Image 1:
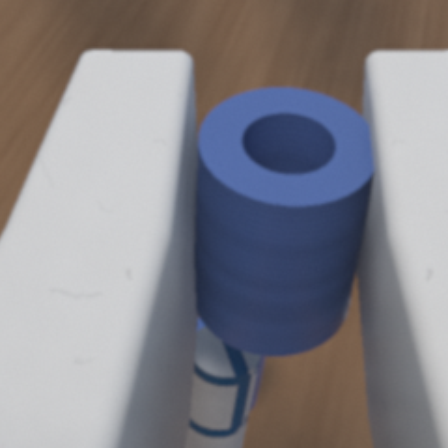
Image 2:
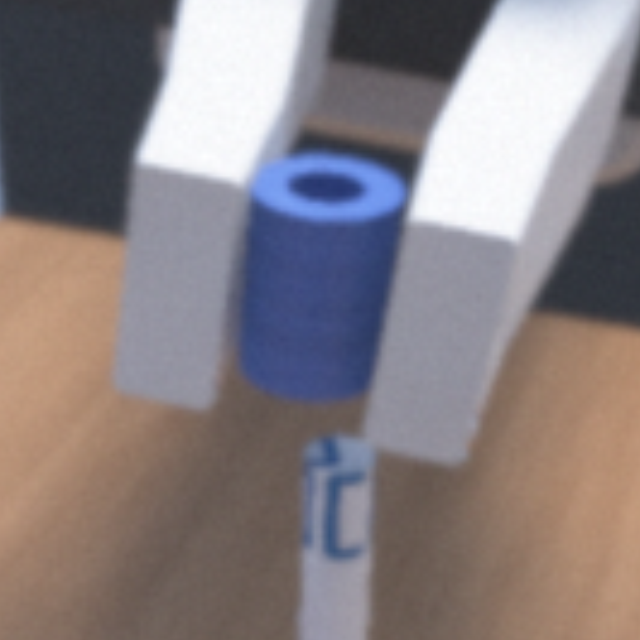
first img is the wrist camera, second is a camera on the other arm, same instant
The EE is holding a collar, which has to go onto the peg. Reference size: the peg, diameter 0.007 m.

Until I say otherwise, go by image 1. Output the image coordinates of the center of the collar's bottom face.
[271, 296]

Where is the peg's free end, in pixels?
[225, 349]

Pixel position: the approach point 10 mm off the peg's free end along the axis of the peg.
[236, 281]

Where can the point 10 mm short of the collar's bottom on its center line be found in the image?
[280, 220]

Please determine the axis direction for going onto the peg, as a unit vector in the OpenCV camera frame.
[-0.14, 0.86, 0.50]

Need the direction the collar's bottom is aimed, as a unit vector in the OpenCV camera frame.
[-0.08, 0.84, 0.53]

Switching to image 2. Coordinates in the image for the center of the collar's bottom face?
[310, 367]

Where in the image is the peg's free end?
[339, 455]

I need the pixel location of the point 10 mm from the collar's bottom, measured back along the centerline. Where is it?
[318, 273]

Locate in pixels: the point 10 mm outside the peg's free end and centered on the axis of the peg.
[342, 368]

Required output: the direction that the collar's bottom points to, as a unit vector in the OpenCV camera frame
[-0.04, 0.81, 0.58]

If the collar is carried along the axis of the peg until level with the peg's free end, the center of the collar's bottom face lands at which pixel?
[308, 447]

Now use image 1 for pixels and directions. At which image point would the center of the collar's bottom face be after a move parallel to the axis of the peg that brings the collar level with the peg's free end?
[258, 359]

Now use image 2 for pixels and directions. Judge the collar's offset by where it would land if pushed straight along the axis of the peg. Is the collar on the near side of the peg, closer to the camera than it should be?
No

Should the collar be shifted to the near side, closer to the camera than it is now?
Yes

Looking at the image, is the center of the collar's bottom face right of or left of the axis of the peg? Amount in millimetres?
3.1 mm left

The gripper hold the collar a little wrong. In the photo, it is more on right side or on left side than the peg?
Left side
